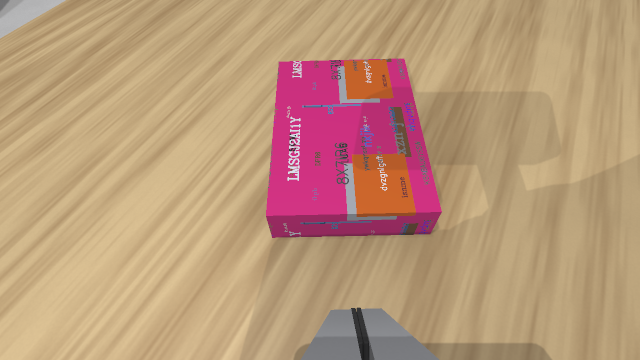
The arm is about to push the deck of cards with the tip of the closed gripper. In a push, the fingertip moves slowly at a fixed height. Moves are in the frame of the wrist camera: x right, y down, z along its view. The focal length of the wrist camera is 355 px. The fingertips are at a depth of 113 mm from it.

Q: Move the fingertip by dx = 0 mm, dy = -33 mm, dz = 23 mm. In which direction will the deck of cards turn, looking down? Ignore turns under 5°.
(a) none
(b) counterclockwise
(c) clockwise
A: a
